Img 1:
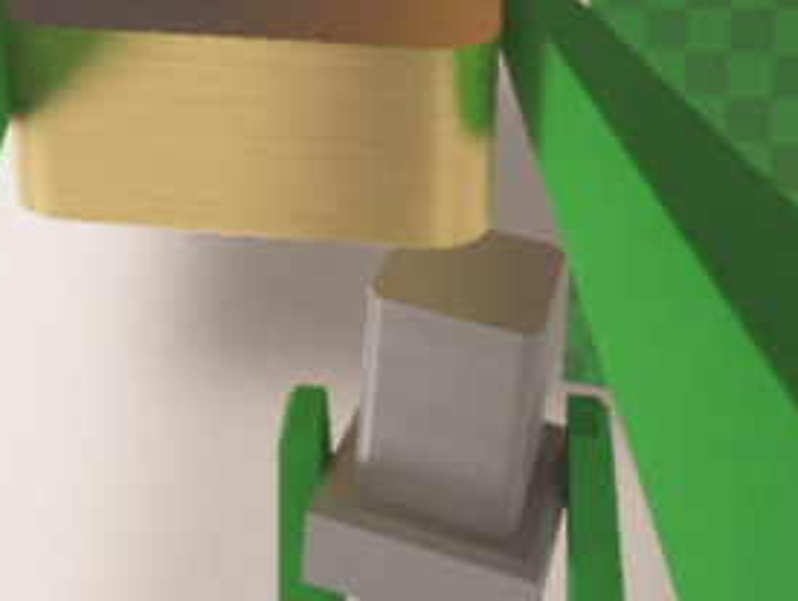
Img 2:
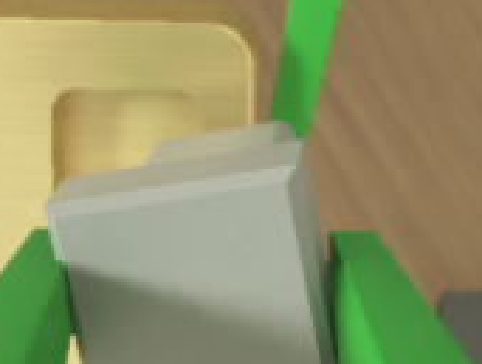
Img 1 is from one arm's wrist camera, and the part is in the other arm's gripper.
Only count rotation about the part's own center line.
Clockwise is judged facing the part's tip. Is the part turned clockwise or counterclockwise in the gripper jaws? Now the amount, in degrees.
12 deg clockwise

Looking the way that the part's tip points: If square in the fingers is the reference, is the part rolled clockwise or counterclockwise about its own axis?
counterclockwise

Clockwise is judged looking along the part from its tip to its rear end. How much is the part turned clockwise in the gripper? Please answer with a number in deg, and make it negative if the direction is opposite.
12

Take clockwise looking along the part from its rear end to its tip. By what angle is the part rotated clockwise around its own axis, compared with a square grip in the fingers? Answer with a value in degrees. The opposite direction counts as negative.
-12

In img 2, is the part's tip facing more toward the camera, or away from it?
away
